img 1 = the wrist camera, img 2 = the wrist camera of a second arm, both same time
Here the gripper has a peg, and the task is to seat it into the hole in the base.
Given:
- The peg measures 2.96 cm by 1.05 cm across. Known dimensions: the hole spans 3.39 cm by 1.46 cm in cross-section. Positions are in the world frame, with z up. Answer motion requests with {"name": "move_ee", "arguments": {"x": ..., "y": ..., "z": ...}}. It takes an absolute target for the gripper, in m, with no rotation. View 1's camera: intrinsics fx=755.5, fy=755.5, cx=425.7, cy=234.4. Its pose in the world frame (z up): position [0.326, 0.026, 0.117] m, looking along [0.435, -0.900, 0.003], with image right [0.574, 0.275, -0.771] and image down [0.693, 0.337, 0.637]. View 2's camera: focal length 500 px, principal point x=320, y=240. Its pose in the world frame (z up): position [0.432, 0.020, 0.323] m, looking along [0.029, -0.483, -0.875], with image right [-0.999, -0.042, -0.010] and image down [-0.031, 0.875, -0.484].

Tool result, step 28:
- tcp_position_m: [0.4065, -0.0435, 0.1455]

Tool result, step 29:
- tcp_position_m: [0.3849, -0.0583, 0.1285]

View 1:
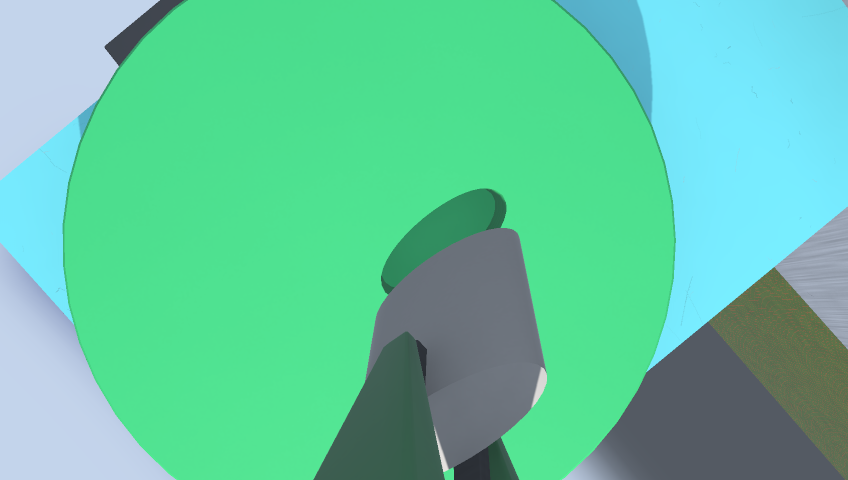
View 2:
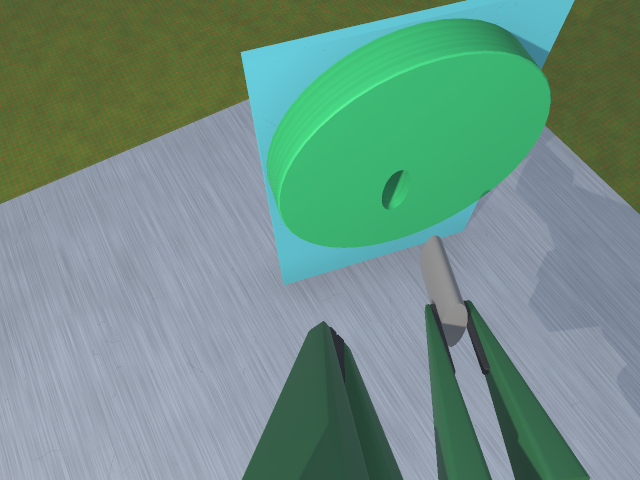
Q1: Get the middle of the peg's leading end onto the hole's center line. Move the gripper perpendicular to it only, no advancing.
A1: {"name": "move_ee", "arguments": {"x": 0.3847, "y": -0.0584, "z": 0.1243}}

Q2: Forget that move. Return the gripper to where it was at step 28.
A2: {"name": "move_ee", "arguments": {"x": 0.4065, "y": -0.0435, "z": 0.1455}}
